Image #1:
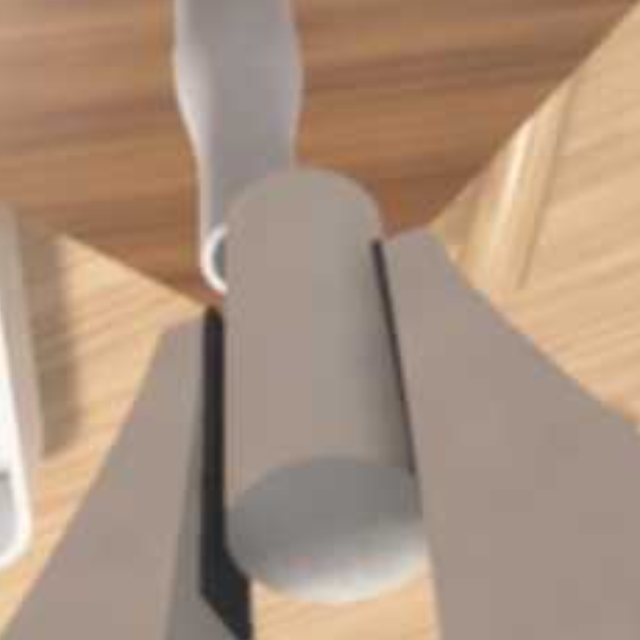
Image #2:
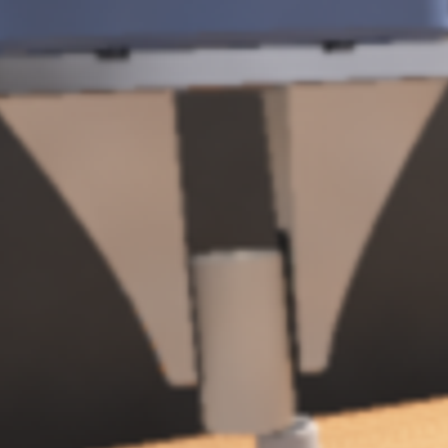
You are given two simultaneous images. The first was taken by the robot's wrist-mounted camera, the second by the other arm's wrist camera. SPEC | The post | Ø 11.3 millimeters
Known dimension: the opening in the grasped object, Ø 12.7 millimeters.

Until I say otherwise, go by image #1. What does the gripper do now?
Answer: Swing the grasped object's back end 2° right, pivoting on its leading end. Move the grasped object 5.1 mm left and 4.8 mm away from the camera. Then push it straight on.
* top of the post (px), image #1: (255, 258)
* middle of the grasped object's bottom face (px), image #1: (302, 228)
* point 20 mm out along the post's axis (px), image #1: (272, 439)
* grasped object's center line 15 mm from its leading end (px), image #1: (316, 358)
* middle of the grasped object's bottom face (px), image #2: (250, 425)
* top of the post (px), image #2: (284, 426)
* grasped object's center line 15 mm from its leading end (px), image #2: (242, 340)
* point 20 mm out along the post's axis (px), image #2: (271, 315)
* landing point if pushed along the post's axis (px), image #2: (251, 435)
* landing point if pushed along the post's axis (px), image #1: (300, 215)
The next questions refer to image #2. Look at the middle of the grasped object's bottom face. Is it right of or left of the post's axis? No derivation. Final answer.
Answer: left
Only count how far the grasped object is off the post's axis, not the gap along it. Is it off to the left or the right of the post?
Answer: left
